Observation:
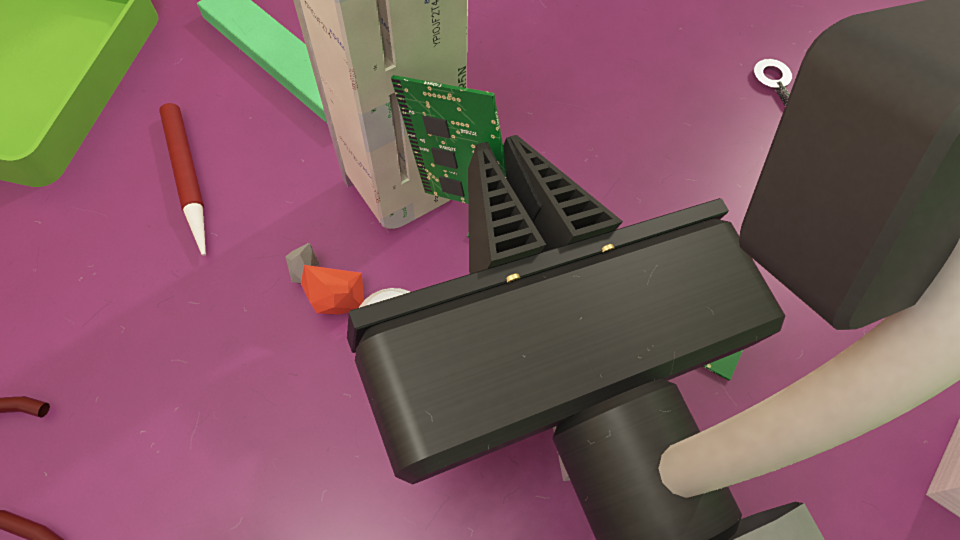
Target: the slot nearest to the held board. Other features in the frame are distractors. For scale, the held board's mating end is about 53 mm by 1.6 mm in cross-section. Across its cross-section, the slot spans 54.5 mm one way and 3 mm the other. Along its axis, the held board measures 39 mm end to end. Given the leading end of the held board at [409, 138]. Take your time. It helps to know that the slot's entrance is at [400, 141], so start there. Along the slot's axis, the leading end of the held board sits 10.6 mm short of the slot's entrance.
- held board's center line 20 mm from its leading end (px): [456, 148]
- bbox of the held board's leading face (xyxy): [390, 76, 426, 191]
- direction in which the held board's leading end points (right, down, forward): [-0.87, -0.27, 0.41]
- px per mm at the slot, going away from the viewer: 1.5
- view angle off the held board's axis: 56.9°
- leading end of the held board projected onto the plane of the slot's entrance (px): [395, 119]
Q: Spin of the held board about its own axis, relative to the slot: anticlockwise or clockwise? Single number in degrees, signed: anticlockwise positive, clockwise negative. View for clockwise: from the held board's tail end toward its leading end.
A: -3.4
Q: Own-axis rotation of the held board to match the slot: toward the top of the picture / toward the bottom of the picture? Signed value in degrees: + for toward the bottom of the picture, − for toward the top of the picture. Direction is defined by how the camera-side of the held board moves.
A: 3.4
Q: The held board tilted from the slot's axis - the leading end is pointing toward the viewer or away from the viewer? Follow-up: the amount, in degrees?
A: 7.1° away
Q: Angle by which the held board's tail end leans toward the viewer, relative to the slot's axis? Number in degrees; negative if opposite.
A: 7.1
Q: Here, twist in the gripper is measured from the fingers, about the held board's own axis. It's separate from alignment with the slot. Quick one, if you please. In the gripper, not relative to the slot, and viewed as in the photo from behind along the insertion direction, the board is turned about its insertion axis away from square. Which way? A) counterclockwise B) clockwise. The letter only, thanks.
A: A
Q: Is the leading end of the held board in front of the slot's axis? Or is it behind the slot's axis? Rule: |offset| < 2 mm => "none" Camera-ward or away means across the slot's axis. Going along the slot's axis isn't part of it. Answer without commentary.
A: in front
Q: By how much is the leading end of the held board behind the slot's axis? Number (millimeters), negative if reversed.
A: -14
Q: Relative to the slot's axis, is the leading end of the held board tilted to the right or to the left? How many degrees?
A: 32.9° left
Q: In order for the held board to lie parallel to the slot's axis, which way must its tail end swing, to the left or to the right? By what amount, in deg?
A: 32.9° left
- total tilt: 33.6°
